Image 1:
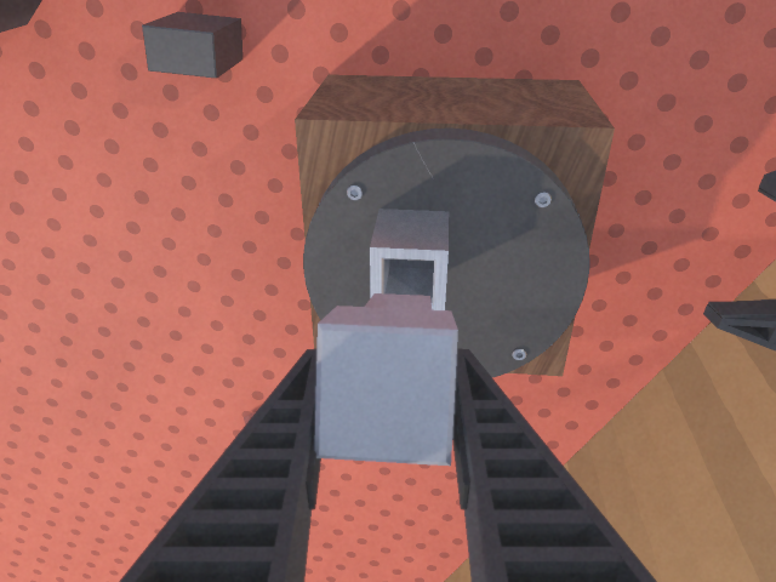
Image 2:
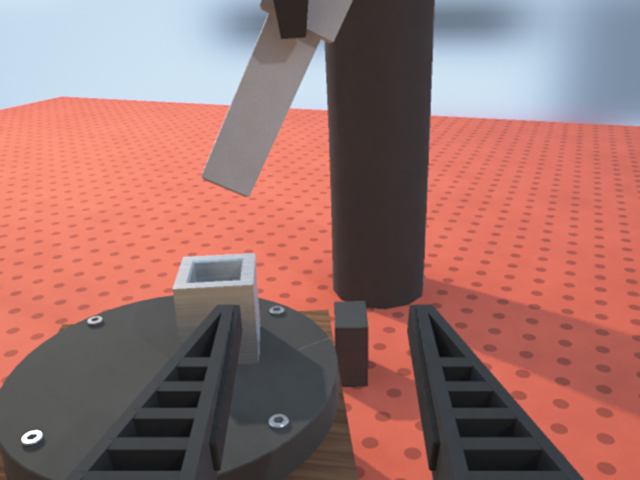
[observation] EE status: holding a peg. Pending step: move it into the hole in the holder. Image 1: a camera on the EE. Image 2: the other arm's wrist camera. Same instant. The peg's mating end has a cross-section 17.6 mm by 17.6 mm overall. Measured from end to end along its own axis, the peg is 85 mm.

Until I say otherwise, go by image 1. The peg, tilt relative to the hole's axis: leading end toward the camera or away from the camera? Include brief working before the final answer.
If it were straight, the peg would be seen about 36° from end-on
It's seen about 9° from end-on
Its rear end leans 36 - 9 = 27° toward the camera, so its leading end points away from the camera
=> Away

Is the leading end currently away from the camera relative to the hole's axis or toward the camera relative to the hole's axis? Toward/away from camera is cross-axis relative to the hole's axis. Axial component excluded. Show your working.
Image 1: leading end at (401, 321), hole at (408, 282)
Image 2: leading end at (226, 181), hole at (216, 270)
Let g be the gap along the axis, d the offset away from image 1's camera, and s the offset to the right in image 1
s ≈ -0.8 mm
In image 1 it looks 12.6 mm out along the axis: 0.53 g + 0.85 d = 12.6
In image 2 it looks 30.8 mm out along the axis: 0.91 g + 0.08 d - 0.4 s = 30.8
Solving: g = 34.1 mm, d = -6.4 mm
=> Toward
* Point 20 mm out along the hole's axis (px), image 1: (404, 313)
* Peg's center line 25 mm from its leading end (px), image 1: (398, 335)
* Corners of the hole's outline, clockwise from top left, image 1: (383, 259), (434, 262), (432, 304), (383, 302)
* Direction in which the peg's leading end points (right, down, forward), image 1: [0.06, -0.10, 0.99]
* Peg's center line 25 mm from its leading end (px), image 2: (253, 118)
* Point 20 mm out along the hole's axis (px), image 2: (211, 220)
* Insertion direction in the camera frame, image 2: [0.02, 0.92, 0.38]
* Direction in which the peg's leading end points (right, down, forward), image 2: [-0.43, 0.84, 0.34]
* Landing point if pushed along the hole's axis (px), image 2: (233, 268)
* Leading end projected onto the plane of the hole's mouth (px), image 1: (407, 267)
